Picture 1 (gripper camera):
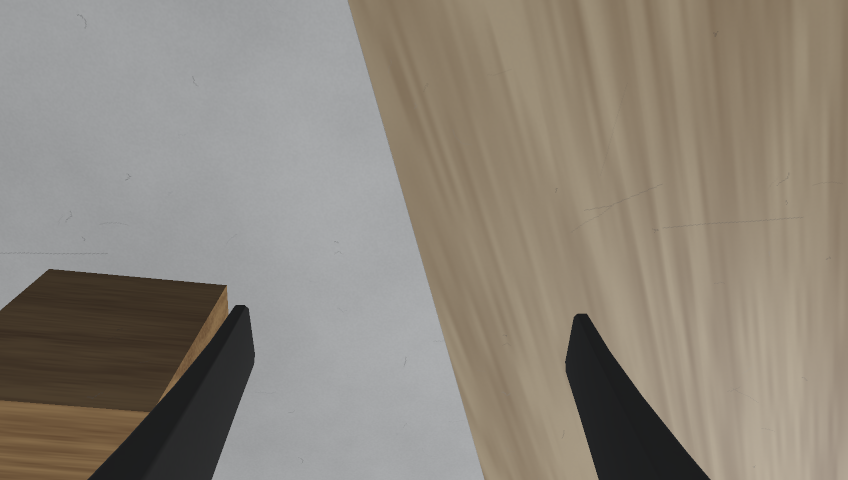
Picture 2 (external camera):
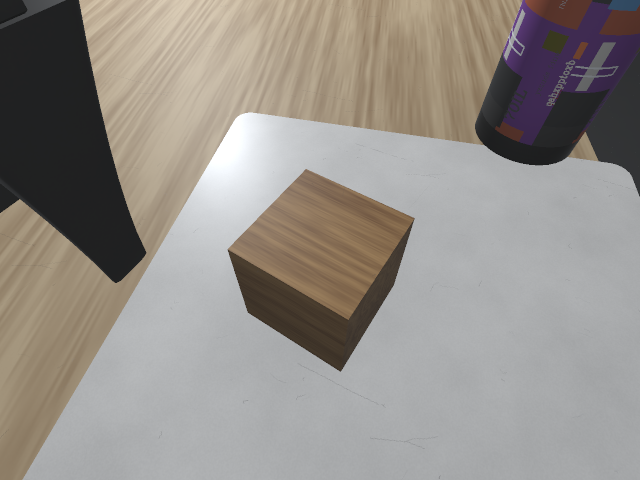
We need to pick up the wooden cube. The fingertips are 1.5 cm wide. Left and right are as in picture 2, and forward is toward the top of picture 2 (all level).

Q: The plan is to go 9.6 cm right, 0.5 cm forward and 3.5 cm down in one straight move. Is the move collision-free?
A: No
